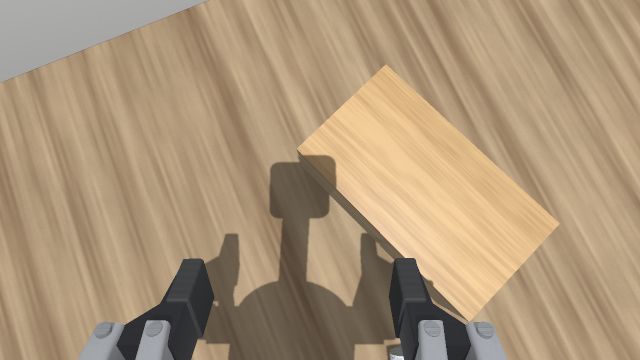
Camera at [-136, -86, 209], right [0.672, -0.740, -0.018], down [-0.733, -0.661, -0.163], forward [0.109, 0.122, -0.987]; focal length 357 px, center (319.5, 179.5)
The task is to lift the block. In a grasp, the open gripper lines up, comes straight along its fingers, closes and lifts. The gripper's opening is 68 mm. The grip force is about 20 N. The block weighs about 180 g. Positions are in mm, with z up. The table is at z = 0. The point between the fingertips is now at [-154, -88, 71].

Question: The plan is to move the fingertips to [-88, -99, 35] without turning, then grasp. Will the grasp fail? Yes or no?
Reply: Yes
